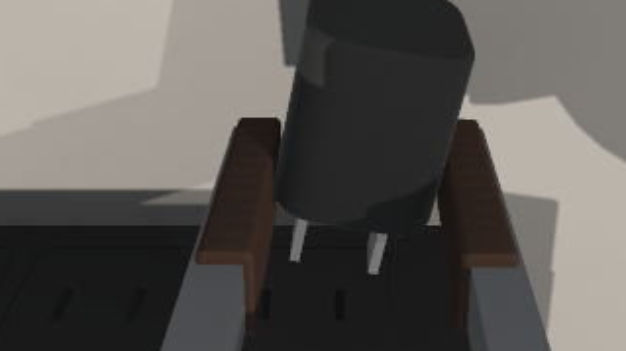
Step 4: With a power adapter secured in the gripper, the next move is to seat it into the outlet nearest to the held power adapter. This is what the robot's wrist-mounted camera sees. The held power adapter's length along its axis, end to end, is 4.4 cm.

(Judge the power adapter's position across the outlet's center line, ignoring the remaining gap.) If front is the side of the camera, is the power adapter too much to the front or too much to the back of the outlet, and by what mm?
Too much to the front, 1.0 mm.
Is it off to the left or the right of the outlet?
right
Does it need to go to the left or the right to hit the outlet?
left
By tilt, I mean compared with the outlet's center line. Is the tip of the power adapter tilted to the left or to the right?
The tip is tilted to the left.
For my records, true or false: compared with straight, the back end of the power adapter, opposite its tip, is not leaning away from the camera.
False
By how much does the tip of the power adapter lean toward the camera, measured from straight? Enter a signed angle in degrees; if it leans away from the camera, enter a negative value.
3°
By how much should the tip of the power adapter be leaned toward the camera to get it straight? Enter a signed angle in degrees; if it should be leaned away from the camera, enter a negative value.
-3°
